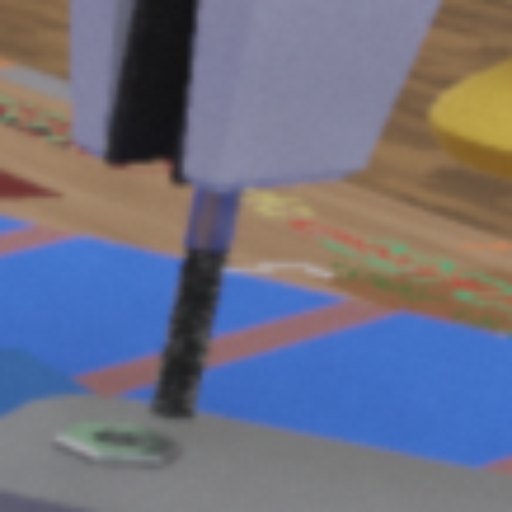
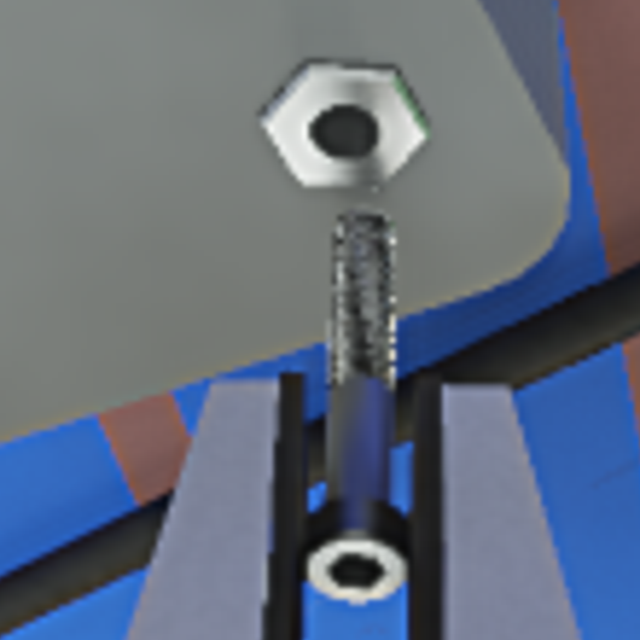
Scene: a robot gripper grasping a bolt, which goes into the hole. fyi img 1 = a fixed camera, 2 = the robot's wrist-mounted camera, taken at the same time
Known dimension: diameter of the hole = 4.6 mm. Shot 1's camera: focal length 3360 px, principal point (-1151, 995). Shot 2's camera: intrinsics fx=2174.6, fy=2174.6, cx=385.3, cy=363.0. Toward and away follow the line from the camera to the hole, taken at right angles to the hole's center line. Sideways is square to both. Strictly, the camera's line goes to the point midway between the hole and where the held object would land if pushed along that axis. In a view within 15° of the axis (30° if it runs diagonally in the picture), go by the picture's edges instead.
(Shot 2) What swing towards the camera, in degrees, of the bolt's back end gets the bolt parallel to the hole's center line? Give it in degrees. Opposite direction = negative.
0
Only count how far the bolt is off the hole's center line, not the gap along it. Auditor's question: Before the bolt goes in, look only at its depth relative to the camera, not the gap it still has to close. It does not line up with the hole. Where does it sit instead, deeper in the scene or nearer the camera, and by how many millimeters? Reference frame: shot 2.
Deeper in the scene, 7.1 mm
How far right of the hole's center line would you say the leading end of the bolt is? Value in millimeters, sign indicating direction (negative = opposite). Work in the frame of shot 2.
1.4
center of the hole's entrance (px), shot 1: (119, 438)
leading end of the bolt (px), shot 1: (171, 414)
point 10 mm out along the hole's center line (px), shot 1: (142, 324)
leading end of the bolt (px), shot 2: (364, 228)
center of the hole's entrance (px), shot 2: (344, 132)
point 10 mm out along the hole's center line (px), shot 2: (341, 243)
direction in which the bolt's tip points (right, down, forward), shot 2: [0.01, -0.72, 0.69]
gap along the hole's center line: 1.0 mm
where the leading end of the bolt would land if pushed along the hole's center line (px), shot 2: (364, 218)
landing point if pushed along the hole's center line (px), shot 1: (169, 425)
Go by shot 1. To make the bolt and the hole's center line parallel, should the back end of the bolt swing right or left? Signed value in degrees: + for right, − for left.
0
